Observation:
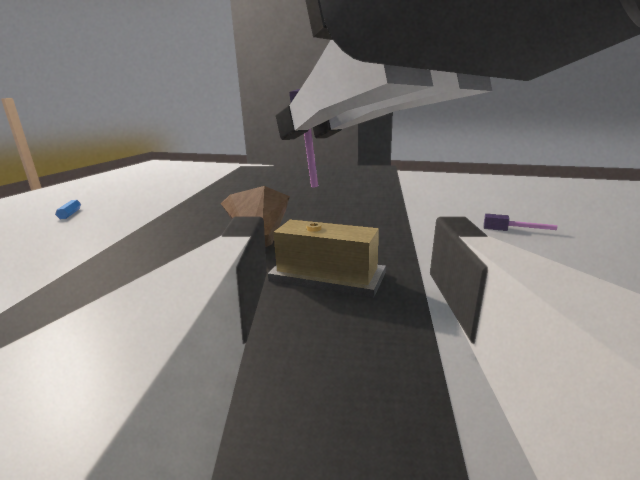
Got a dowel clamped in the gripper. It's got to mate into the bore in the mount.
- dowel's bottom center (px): [314, 186]
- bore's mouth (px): [314, 224]
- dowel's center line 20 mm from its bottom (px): [310, 154]
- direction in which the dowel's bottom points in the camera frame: [0.12, 0.89, 0.44]
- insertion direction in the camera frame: [0.03, 0.92, 0.38]
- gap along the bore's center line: 27 mm
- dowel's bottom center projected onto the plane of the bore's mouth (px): [316, 226]

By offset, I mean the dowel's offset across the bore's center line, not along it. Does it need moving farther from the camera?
Yes.

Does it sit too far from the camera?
No.

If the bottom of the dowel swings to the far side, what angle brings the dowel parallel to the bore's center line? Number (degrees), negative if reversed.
-4

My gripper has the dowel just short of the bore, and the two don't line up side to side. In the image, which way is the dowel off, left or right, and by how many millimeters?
Right, 1 mm

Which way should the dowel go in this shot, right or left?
It should go left.
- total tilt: 6°
